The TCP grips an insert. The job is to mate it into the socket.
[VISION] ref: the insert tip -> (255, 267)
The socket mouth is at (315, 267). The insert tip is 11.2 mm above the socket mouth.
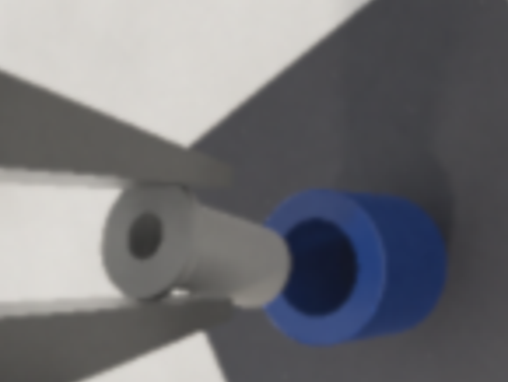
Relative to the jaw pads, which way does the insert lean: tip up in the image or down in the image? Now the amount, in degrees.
11 degrees down
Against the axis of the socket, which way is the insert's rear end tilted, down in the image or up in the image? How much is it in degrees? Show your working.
Tip at (255, 267)
20 mm back along its center line: (165, 241)
If it were straight, that would be at (163, 270)
The difference has a component of 28.3 px up in the image
At about 7.69 px/mm, that's 28.3 / 7.69 = 3.7 mm
Its rear end leans asin(3.7 / 20) = 11° that way, so its tip points down in the image
Answer: 11 degrees up
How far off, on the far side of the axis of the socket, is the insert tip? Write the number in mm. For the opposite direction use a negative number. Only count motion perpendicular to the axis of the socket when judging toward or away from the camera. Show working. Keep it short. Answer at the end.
Tip at (255, 267), socket at (315, 267)
Gap along the axis ≈ 11.2 mm
Pushed straight in, it lands at (298, 265)
Its miss has a component of 17.1 px away from the camera
Scale that way ≈ 5.37 px/mm
Offset = 17.1 / 5.37 = 3.2 mm
Answer: +3.2
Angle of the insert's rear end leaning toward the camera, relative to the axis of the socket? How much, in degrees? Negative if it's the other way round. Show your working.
If it were straight, the insert would be seen about 37° from end-on
It's seen about 37° from end-on
Its rear end leans 37 - 37 = 0°
Answer: 0
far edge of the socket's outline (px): (274, 269)
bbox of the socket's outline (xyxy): [274, 218, 358, 317]
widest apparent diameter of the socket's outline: 100 px
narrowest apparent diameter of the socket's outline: 83 px
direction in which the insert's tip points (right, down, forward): [0.60, 0.18, 0.78]
